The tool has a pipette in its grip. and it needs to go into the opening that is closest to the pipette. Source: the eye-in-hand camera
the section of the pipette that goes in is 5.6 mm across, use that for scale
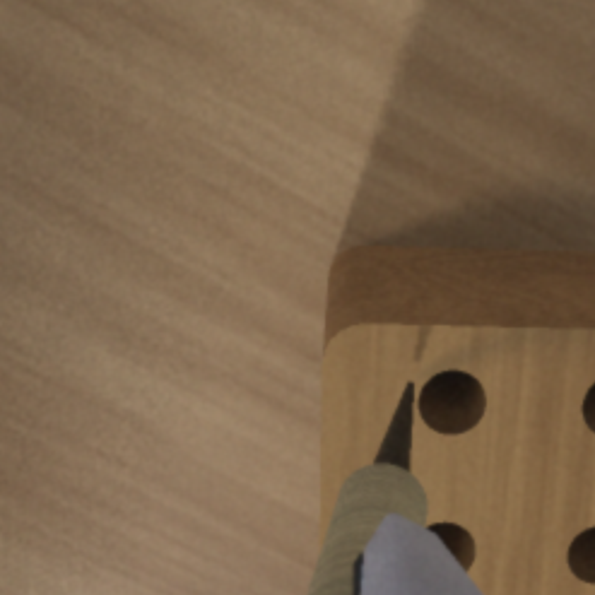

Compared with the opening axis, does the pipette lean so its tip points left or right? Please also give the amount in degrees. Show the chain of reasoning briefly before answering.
Tip at (410, 385)
30 mm back along its center line: (392, 461)
If it were straight, that would be at (420, 461)
The difference has a component of 27.4 px left
At about 8.29 px/mm, that's 27.4 / 8.29 = 3.3 mm
Its tail end leans asin(3.3 / 30) = 6° that way, so its tip points right
=> right, 6 degrees

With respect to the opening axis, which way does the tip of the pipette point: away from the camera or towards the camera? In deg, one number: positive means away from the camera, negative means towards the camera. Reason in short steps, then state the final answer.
Tip at (410, 385)
30 mm back along its center line: (392, 461)
If it were straight, that would be at (420, 461)
The difference has a component of 5.0 px towards the camera
At about 7.73 px/mm, that's 5.0 / 7.73 = 0.6 mm
Its tail end leans asin(0.6 / 30) = 1° that way, so its tip points away from the camera
=> 1

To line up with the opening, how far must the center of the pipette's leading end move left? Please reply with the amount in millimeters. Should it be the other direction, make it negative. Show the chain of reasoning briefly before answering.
Tip at (410, 385), opening at (452, 402)
Gap along the axis ≈ 3.2 mm
Pushed straight in, it lands at (409, 378)
Its miss has a component of 37.6 px left
Scale that way ≈ 6.95 px/mm
Offset = 37.6 / 6.95 = 5.4 mm
=> -5.4

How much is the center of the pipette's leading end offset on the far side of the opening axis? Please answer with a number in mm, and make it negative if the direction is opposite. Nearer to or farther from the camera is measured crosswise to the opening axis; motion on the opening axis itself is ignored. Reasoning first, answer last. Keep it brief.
Tip at (410, 385), opening at (452, 402)
Gap along the axis ≈ 3.2 mm
Pushed straight in, it lands at (409, 378)
Its miss has a component of 32.1 px towards the camera
Scale that way ≈ 6.6 px/mm
Offset = 32.1 / 6.6 = 4.9 mm
=> -4.9

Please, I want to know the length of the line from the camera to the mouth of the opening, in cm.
19.2 cm

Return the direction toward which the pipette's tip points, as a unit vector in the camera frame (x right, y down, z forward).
[0.11, -0.40, 0.91]
